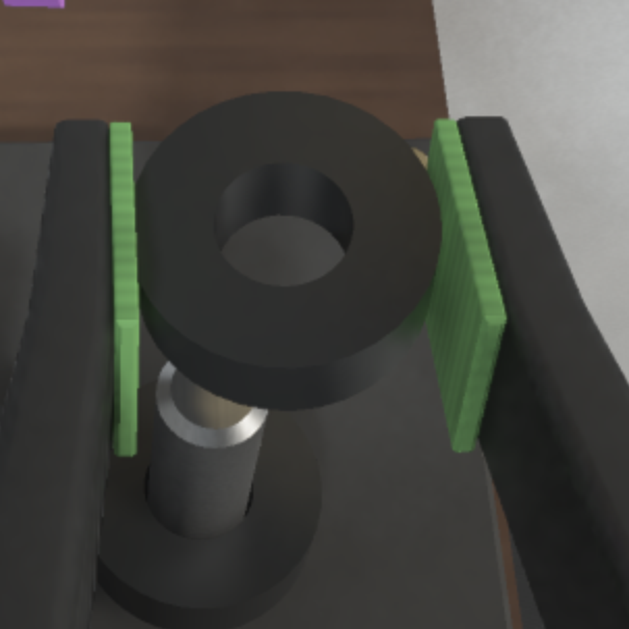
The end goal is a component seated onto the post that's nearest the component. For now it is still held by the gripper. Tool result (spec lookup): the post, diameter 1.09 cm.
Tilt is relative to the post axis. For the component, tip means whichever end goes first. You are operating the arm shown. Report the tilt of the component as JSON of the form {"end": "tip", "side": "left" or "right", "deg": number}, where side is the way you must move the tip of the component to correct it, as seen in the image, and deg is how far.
{"end": "tip", "side": "left", "deg": 5}
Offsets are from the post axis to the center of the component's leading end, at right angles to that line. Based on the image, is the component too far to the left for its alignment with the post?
No
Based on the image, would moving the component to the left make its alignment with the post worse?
No
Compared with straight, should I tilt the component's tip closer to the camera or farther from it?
Closer to the camera.
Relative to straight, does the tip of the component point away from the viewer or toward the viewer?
away
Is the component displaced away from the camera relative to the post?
Yes
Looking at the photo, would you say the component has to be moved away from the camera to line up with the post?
No
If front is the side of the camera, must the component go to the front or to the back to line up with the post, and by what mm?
To the front, 6.6 mm.
